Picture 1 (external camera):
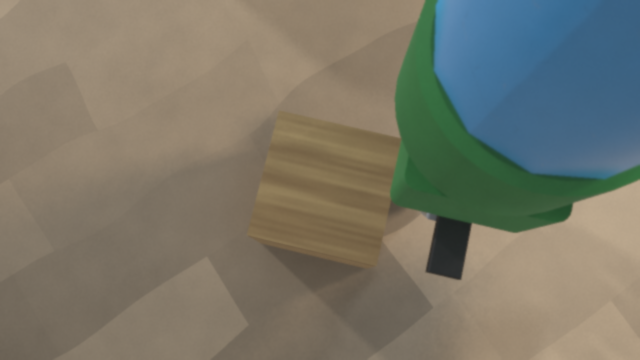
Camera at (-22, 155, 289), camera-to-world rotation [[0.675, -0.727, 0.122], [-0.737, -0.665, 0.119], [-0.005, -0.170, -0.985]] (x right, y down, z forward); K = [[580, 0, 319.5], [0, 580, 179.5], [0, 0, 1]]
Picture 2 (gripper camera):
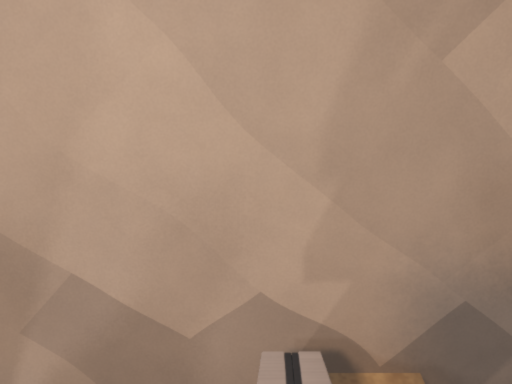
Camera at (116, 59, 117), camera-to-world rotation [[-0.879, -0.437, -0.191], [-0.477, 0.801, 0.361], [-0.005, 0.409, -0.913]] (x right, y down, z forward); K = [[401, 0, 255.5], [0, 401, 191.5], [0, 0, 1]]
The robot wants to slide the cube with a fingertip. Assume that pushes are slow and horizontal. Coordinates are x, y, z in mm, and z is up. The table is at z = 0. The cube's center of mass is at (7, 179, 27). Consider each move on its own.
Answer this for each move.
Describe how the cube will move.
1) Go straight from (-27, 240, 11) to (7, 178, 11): It slides along with almost no turn.
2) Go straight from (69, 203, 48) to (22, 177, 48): It slides, and turns clockwise by about 5° (seen from above).
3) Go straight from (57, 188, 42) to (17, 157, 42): It slides, and turns clockwise by about 45° (seen from above).
